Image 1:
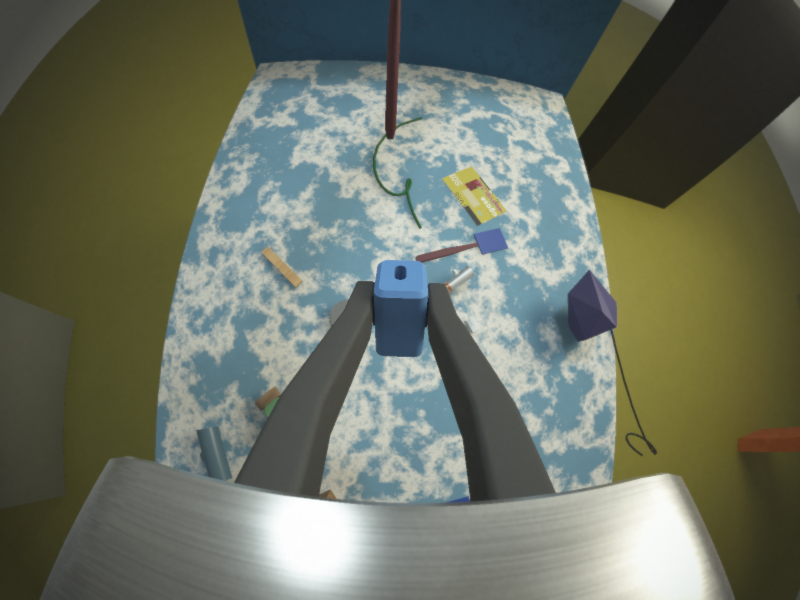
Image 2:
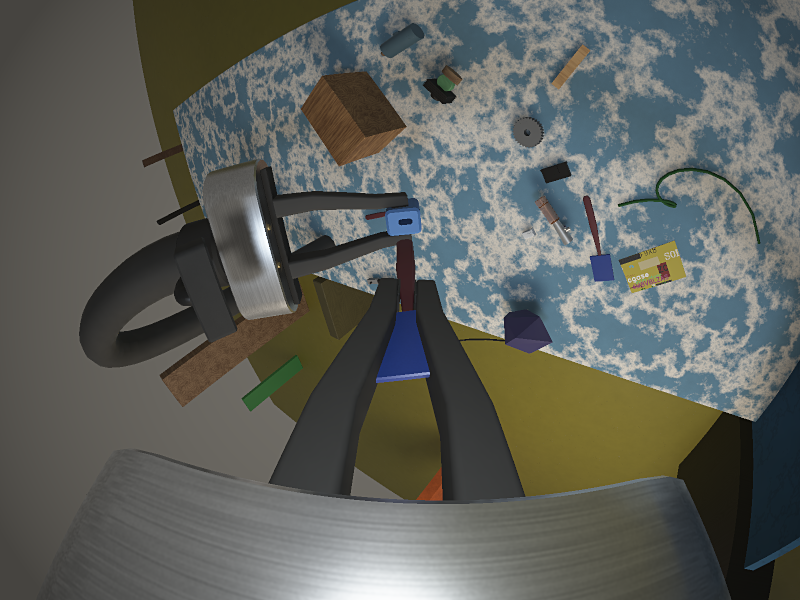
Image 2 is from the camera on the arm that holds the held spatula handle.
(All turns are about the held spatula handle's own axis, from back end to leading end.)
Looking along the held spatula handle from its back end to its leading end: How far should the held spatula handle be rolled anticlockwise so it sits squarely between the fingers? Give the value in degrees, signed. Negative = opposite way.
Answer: -10.4

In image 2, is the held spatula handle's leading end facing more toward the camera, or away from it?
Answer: away
